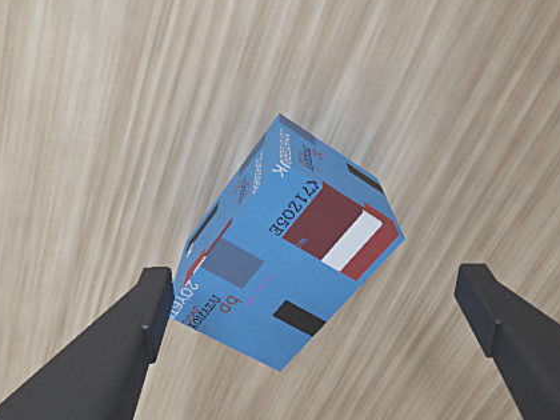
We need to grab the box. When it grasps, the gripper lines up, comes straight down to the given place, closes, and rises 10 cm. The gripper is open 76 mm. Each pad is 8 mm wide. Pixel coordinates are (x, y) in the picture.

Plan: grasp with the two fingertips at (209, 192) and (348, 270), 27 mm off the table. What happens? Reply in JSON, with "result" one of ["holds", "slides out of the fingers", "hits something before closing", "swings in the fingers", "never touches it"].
{"result": "holds"}
